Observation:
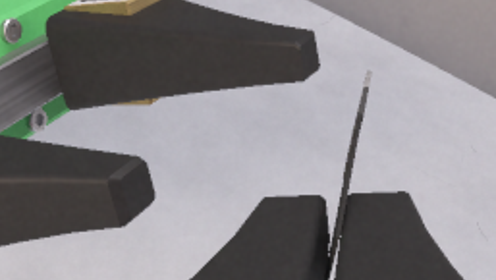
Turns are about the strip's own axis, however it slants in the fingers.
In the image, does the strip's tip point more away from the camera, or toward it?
Away

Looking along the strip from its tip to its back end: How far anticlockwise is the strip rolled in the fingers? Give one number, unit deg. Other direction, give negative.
16

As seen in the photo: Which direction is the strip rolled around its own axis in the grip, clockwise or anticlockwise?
Clockwise
